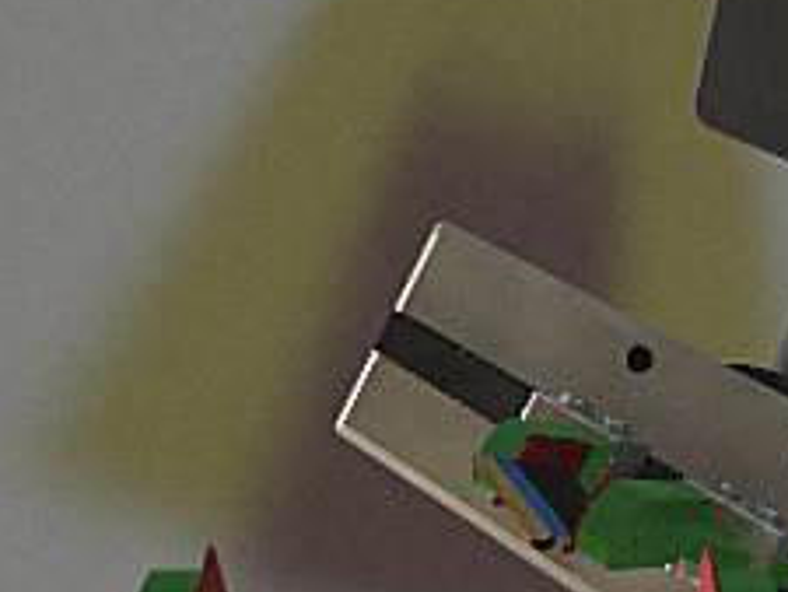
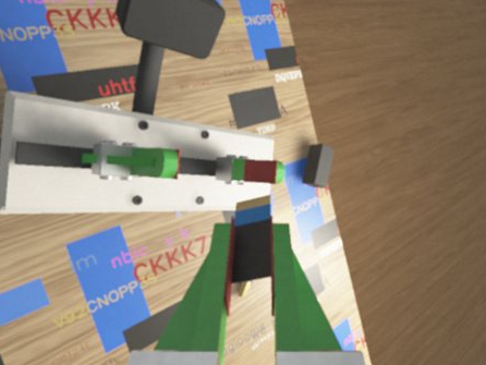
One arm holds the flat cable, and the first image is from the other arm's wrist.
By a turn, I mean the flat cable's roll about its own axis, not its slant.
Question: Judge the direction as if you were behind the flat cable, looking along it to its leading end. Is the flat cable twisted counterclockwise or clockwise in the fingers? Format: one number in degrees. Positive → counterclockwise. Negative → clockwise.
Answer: 19

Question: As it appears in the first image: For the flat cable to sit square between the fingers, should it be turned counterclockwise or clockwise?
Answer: Counterclockwise
